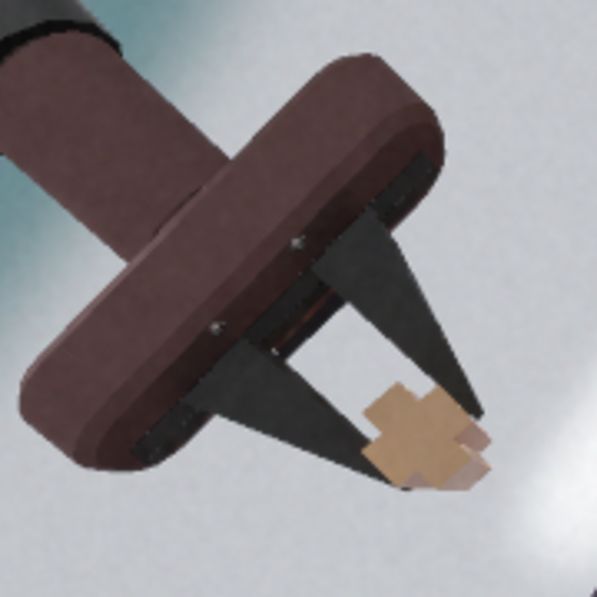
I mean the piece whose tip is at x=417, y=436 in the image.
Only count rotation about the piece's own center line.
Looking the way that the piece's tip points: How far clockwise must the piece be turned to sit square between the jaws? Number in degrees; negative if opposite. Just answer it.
5
